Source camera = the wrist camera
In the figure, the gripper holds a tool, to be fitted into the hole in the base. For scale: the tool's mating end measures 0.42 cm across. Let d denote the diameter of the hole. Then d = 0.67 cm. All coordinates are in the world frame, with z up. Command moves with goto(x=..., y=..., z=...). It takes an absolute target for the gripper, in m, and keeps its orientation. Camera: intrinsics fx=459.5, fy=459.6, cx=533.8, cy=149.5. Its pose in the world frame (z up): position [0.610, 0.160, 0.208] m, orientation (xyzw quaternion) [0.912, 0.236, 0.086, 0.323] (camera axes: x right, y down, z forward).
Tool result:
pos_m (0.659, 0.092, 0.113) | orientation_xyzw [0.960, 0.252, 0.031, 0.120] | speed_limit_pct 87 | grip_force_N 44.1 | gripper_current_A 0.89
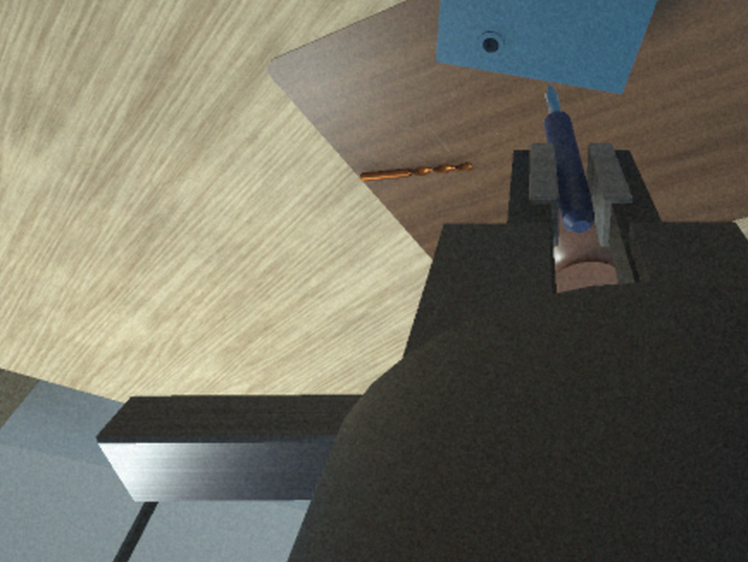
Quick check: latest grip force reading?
44.1 N

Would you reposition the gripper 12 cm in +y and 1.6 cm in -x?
goto(x=0.643, y=0.212, z=0.113)
